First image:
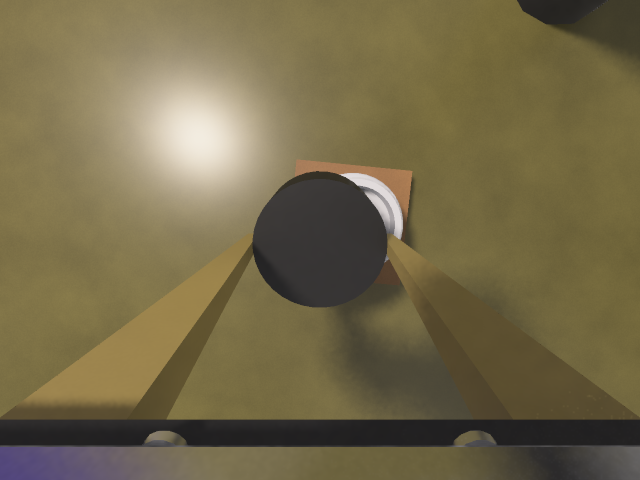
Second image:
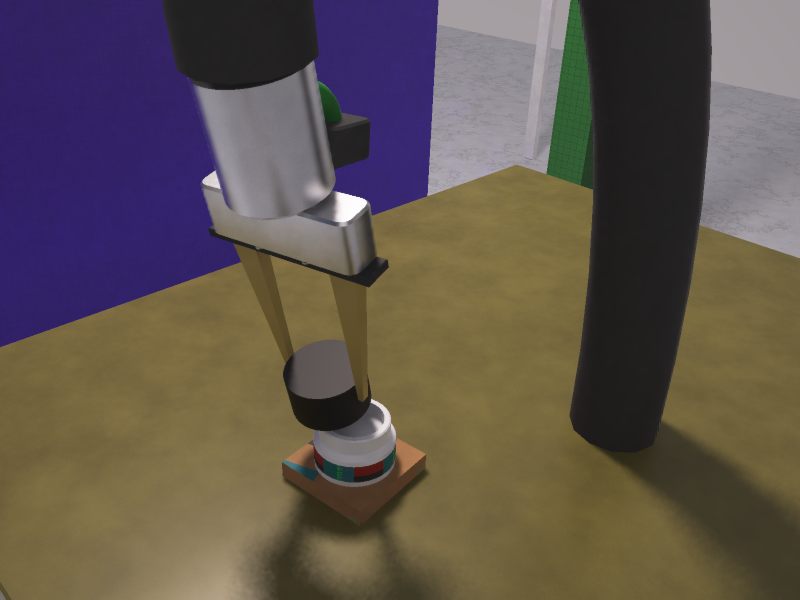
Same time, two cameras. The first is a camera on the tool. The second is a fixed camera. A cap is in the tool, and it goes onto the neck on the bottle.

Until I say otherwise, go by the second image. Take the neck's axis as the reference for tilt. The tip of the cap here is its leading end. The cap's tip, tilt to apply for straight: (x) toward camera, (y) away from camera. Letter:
x
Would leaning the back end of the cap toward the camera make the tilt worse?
Yes
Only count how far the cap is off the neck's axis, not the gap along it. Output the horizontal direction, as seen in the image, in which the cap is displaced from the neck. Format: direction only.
left
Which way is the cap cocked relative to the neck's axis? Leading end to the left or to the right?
right
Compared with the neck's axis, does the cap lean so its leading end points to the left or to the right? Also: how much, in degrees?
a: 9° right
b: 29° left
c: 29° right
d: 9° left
a
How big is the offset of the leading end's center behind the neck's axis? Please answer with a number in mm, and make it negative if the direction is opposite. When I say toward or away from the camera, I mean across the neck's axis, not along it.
10.4
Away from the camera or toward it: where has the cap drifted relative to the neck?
Away from it
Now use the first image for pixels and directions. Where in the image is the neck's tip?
(356, 224)
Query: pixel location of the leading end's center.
(320, 227)
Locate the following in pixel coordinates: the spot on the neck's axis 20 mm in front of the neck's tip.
(361, 226)
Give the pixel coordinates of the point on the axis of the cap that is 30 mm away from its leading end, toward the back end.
(320, 246)
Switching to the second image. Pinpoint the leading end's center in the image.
(331, 400)
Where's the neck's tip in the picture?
(355, 417)
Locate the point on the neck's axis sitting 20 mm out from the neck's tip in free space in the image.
(355, 394)
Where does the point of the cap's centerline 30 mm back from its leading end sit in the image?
(324, 369)
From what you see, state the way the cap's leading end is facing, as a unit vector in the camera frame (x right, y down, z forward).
[0.10, 0.76, 0.64]
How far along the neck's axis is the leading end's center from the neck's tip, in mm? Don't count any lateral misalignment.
7.1 mm
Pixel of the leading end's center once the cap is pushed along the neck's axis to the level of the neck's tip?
(332, 408)
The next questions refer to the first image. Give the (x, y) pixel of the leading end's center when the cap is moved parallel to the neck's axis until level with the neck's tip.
(319, 226)
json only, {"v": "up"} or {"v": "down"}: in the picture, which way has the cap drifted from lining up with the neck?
{"v": "down"}
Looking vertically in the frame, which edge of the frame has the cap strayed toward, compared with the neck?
The bottom edge
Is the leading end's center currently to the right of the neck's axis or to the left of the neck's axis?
left
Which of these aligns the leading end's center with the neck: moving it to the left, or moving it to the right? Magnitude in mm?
right, 18.7 mm
